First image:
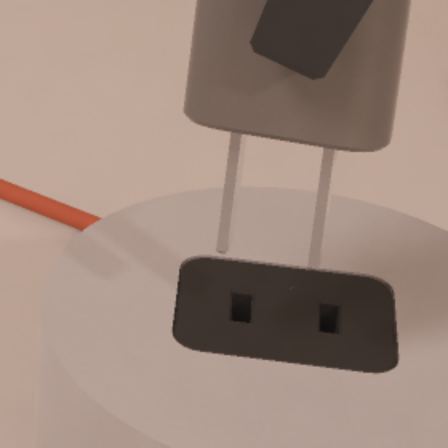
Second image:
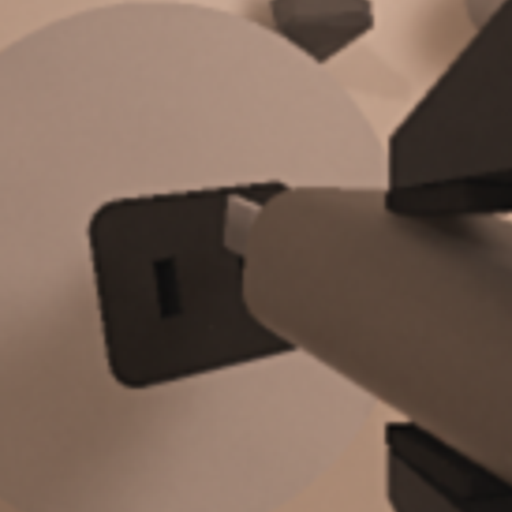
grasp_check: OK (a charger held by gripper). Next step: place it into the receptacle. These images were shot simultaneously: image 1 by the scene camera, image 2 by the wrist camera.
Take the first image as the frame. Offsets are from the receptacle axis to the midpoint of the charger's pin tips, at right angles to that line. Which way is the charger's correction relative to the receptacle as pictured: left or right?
Right
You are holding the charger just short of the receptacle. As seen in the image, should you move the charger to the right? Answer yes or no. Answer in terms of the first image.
Yes
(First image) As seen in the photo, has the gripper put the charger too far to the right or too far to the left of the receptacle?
It has put it too far to the left.
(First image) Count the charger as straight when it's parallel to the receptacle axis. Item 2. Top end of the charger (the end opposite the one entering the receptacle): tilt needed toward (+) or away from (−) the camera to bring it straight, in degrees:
14°
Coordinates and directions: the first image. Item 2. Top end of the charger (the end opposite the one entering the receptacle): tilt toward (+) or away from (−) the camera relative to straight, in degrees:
-14°
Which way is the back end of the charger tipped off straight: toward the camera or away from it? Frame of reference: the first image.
The back end is tipped away from the camera.
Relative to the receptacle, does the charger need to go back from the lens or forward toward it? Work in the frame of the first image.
Back from the lens, 8 mm.
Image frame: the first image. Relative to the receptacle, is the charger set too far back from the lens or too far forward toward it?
Too far forward toward the lens, 8 mm.
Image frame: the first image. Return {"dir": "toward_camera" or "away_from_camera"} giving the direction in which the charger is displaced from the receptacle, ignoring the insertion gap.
{"dir": "toward_camera"}
